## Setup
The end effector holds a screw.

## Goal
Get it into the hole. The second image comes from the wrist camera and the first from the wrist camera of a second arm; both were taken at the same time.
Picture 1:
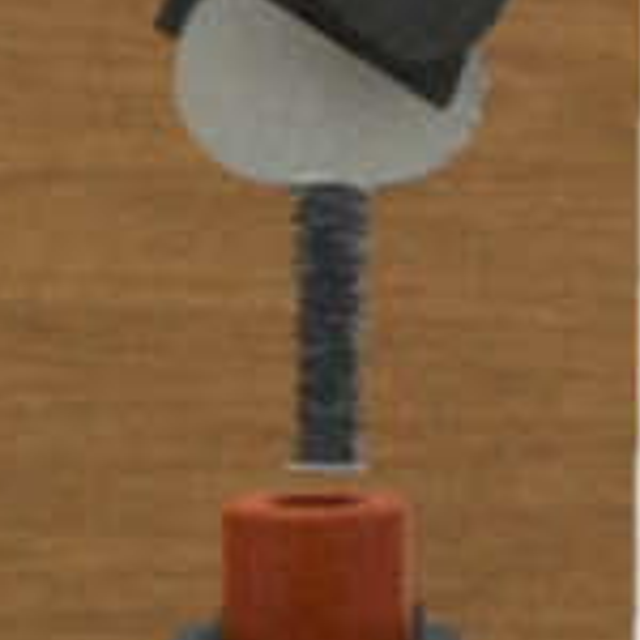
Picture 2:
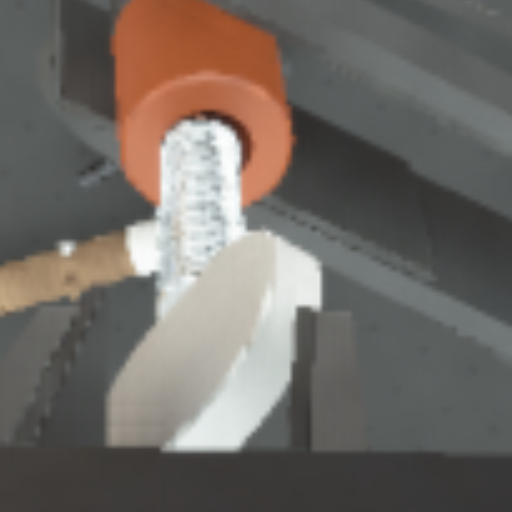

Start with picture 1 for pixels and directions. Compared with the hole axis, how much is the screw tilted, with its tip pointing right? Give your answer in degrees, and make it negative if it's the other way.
-1
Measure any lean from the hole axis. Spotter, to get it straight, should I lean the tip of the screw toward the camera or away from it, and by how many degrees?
Away from the camera, 5°
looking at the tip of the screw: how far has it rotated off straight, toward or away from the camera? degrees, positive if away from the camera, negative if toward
-5°
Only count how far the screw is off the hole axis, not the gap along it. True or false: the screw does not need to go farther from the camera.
True
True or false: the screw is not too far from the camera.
False
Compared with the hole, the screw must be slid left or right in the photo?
Left
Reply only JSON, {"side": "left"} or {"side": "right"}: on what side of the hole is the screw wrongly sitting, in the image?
{"side": "right"}
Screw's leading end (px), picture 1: [327, 471]
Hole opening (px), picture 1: [315, 501]
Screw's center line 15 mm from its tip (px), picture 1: [328, 257]
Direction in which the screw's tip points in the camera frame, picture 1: [-0.01, 1.00, 0.08]
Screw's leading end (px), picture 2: [200, 150]
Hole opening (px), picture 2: [206, 149]
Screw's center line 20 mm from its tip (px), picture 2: [200, 308]
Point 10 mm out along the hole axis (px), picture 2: [215, 228]
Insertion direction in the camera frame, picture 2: [-0.12, -0.60, 0.79]
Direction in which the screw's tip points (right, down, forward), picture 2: [-0.06, -0.56, 0.83]
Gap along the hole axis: 2.0 mm
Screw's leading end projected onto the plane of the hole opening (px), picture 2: [199, 135]
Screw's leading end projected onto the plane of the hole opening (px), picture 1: [327, 498]
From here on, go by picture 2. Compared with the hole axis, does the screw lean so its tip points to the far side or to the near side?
Far side
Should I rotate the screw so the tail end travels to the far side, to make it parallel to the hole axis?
Yes
